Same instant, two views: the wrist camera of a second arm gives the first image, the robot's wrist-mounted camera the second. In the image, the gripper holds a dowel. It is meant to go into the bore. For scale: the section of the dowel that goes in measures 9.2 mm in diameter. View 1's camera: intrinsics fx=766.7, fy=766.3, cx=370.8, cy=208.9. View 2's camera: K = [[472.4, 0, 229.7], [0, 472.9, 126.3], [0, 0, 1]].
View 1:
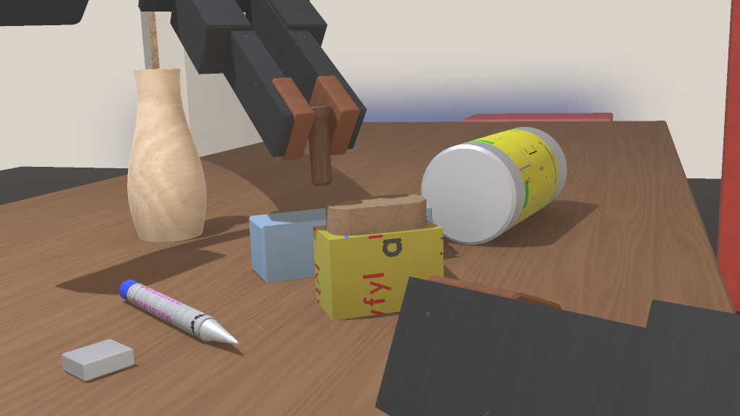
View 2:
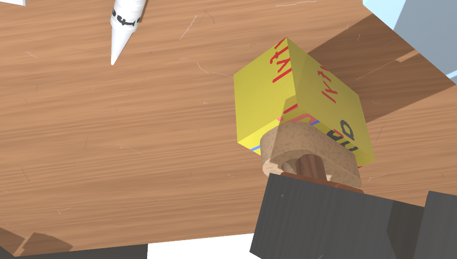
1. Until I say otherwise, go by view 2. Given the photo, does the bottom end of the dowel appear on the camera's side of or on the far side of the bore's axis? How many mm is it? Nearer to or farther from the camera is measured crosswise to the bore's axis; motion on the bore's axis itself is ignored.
camera's side, 14 mm

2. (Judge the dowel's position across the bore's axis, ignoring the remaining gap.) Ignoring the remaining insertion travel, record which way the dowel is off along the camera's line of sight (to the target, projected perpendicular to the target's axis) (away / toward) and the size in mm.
Toward, 14 mm
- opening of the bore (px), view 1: (350, 202)
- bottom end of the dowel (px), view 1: (322, 185)
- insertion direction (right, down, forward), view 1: [0.03, 0.98, 0.19]
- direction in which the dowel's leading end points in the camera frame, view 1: [0.07, 0.99, 0.15]
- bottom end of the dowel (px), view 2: (308, 159)
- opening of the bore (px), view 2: (295, 166)
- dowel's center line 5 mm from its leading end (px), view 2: (310, 171)
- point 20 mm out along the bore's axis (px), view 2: (302, 215)
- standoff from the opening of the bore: 7 mm
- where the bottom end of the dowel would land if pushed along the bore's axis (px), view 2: (305, 142)
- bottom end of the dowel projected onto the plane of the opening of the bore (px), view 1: (322, 200)

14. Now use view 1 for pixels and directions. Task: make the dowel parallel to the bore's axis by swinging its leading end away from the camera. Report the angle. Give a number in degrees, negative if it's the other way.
2

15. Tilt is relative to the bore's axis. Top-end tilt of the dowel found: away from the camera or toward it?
The top end is tilted 2° away from the camera.
